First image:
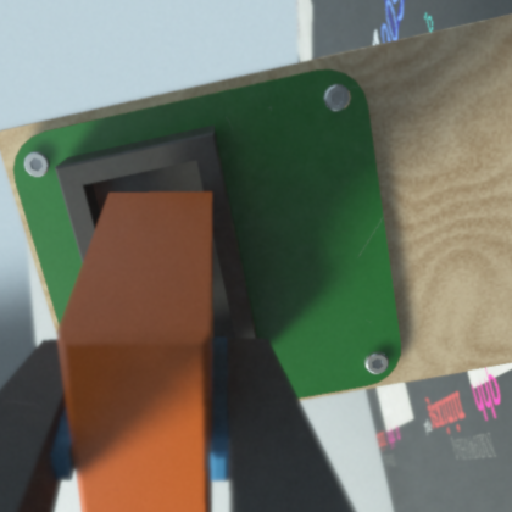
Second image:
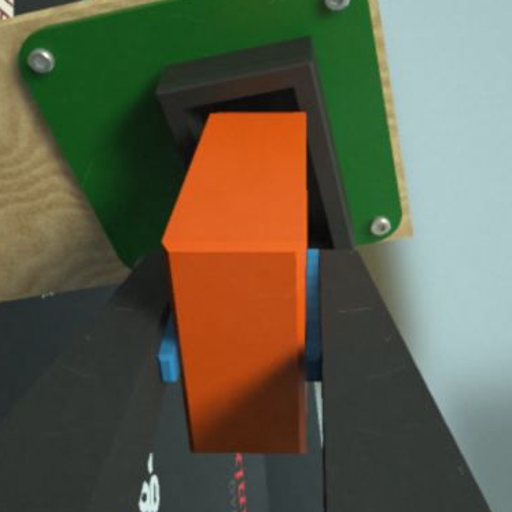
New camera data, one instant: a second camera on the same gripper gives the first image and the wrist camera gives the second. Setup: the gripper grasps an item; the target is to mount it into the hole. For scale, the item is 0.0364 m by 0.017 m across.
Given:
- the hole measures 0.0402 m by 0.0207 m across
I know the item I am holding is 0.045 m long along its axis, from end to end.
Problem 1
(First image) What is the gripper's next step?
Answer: Swing the item's tail end 2 degrees to the left and 9 degrees nearer to the camera, pivoting on its leading end. Twist it 12 degrees anticlockwise, as seen from its tail end. Then push it straight in.
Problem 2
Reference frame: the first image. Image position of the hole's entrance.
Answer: (165, 278)
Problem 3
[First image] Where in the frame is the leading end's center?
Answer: (165, 286)
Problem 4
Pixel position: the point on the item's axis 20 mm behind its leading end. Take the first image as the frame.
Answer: (156, 349)
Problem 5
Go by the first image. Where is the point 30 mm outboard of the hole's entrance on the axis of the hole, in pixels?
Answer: (149, 345)
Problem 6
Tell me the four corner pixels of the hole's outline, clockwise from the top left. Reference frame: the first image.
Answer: (82, 184), (196, 160), (241, 364), (137, 384)
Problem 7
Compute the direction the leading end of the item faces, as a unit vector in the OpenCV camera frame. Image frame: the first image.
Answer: [0.02, -0.48, 0.88]
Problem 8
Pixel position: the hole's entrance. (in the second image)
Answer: (265, 185)
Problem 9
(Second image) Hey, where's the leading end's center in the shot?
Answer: (262, 200)
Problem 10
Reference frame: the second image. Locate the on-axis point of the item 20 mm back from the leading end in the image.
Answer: (254, 257)
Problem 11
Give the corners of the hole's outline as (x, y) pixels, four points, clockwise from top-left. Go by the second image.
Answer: (183, 108), (294, 86), (335, 251), (242, 265)
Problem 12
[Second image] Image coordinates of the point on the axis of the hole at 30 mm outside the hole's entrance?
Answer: (256, 295)
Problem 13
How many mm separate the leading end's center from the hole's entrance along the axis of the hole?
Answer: 4.6 mm
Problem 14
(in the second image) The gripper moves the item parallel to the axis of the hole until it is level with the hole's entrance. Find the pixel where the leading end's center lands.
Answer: (263, 186)
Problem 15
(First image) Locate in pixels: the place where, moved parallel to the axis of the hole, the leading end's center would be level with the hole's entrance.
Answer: (167, 278)
